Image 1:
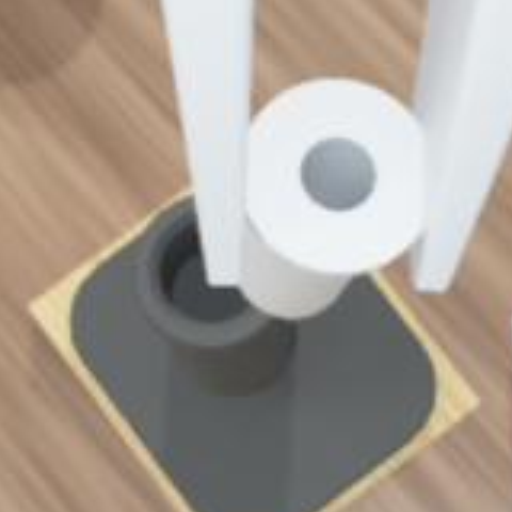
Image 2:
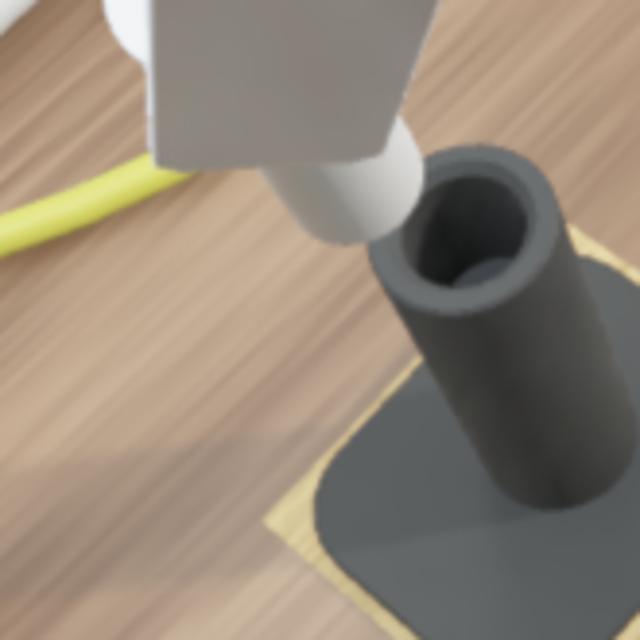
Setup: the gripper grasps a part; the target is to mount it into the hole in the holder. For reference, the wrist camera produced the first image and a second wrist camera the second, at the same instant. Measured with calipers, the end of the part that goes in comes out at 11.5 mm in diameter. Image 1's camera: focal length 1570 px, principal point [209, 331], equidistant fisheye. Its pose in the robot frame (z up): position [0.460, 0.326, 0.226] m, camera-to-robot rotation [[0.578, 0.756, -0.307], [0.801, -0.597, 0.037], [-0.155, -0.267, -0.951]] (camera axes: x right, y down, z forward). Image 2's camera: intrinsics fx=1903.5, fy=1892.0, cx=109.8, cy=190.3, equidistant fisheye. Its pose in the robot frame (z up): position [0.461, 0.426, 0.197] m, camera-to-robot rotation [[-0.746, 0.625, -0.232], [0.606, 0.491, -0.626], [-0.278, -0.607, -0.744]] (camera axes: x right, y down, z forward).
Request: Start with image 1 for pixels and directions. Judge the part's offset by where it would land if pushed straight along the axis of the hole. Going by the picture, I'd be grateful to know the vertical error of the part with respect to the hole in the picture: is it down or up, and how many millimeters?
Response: Down, 4 mm

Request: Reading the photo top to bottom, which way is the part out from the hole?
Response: Toward the bottom

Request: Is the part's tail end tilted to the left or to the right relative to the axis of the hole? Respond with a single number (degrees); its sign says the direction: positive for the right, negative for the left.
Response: +7

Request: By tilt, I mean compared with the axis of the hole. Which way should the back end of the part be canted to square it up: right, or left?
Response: It should be canted left.

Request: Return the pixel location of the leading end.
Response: [291, 260]

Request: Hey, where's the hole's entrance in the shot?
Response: [210, 269]

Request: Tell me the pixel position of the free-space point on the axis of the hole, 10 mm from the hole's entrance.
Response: [204, 251]

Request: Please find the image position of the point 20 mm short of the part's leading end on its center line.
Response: [316, 214]

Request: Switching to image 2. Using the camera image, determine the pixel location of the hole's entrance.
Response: [461, 225]

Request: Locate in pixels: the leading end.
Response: [353, 179]

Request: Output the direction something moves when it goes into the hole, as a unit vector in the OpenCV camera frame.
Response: [0.38, 0.51, 0.77]

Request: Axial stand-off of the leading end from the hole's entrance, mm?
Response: 26 mm

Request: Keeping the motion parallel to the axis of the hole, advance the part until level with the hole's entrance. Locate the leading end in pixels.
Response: [433, 326]

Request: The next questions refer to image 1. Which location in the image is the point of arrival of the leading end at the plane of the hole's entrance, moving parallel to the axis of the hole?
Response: [295, 305]

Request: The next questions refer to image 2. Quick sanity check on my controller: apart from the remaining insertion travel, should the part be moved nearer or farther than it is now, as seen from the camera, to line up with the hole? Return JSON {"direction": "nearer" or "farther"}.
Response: {"direction": "farther"}

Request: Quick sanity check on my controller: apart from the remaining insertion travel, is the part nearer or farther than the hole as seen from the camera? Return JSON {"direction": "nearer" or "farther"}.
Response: {"direction": "nearer"}
